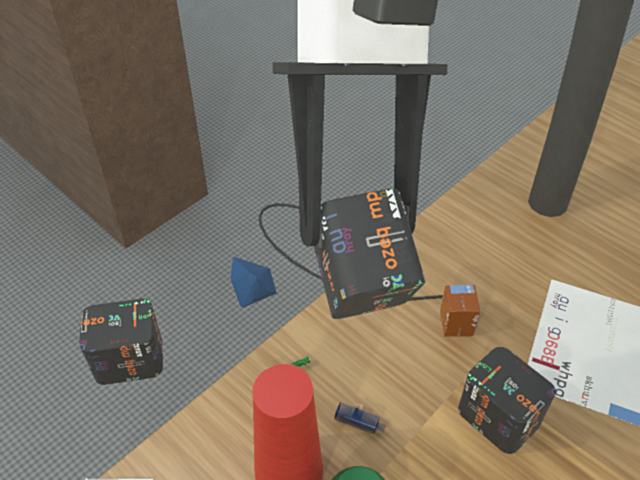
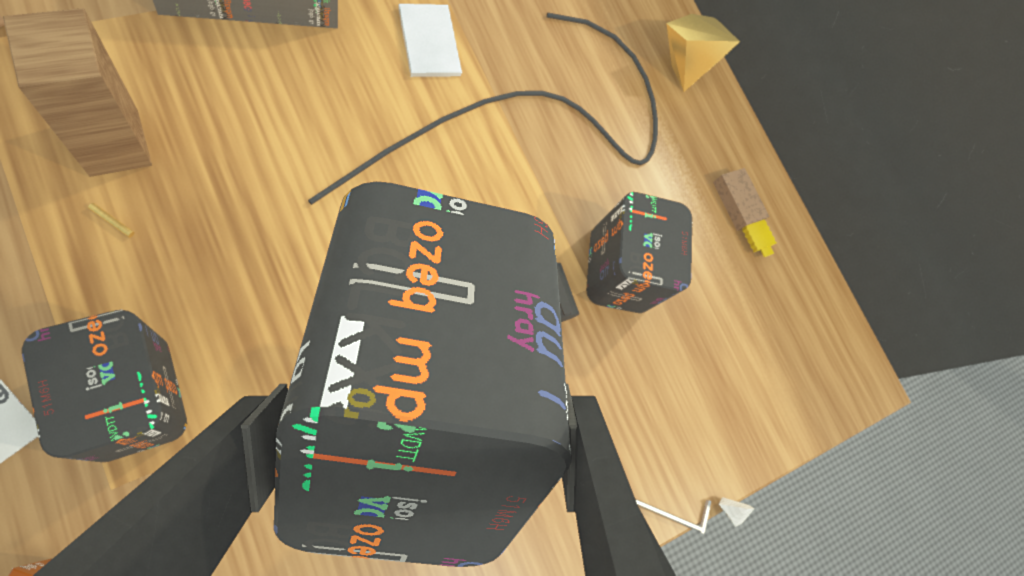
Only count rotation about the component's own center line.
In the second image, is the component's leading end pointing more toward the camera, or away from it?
Away
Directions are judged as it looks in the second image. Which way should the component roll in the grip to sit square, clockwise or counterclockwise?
Counterclockwise
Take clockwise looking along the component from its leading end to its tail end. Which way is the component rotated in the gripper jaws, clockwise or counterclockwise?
Counterclockwise
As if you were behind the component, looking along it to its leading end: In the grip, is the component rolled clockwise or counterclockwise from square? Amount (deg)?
16° clockwise
